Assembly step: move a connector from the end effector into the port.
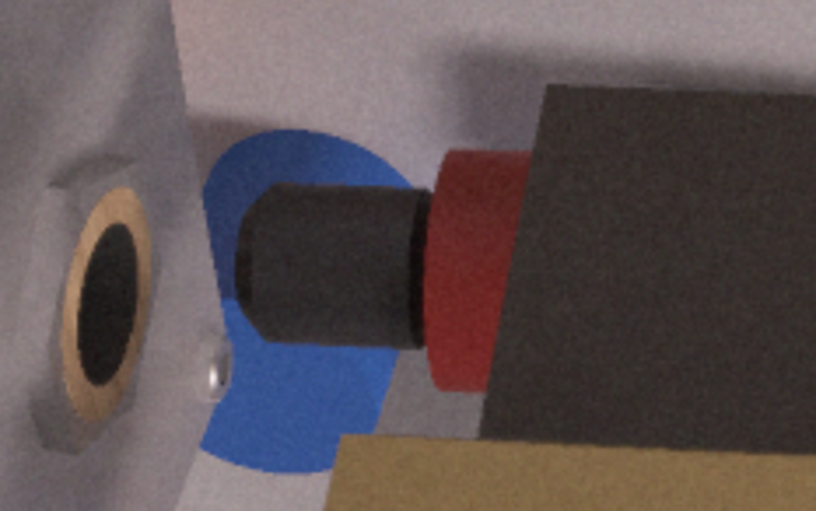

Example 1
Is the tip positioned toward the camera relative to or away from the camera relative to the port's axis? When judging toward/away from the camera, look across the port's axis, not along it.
away
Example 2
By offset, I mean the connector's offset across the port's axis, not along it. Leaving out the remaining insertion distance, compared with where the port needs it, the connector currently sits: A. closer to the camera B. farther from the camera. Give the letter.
B
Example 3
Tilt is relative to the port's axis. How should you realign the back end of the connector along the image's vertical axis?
Tilt it down
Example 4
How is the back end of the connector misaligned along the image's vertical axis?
Tilted up
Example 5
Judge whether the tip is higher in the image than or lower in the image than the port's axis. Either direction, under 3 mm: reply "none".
higher
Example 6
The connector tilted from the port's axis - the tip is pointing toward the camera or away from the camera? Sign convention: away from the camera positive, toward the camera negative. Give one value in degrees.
-1
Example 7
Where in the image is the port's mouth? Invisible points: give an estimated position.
[108, 304]
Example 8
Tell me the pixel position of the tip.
[250, 261]
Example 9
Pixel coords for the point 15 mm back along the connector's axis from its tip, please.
[461, 270]
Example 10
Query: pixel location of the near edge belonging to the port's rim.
[78, 301]
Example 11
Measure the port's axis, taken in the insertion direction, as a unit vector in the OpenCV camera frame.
[-0.99, -0.13, -0.04]
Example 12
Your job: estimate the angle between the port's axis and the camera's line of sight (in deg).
69 deg
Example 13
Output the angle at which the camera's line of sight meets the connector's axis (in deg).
74 deg
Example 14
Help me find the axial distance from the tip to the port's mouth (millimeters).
9.3 mm
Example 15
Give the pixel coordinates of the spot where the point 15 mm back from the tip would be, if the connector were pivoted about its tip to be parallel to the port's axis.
[459, 290]
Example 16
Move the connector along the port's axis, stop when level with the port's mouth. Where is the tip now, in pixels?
[126, 245]
